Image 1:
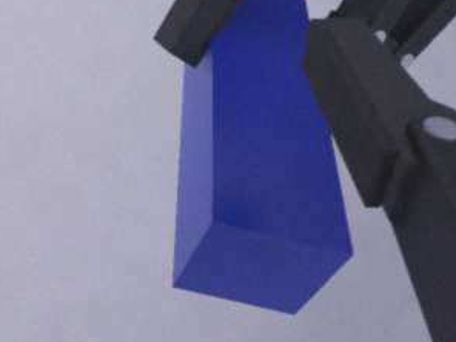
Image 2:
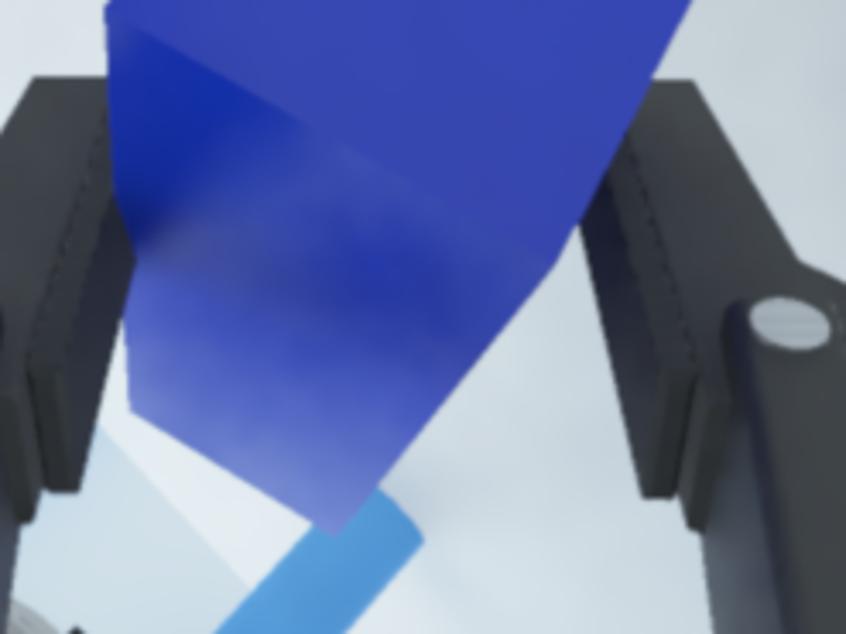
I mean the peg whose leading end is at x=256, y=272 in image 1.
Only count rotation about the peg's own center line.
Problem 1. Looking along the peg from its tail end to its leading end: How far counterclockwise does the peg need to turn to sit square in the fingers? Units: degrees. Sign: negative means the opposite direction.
29
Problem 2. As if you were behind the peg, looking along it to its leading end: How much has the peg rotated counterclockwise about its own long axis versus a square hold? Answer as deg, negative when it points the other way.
-29
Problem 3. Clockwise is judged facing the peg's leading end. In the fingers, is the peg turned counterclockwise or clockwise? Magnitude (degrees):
Counterclockwise, 29 degrees
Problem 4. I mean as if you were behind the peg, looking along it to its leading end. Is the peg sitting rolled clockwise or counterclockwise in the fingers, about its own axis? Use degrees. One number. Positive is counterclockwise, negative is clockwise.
-29
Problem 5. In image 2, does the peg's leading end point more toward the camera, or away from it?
Away
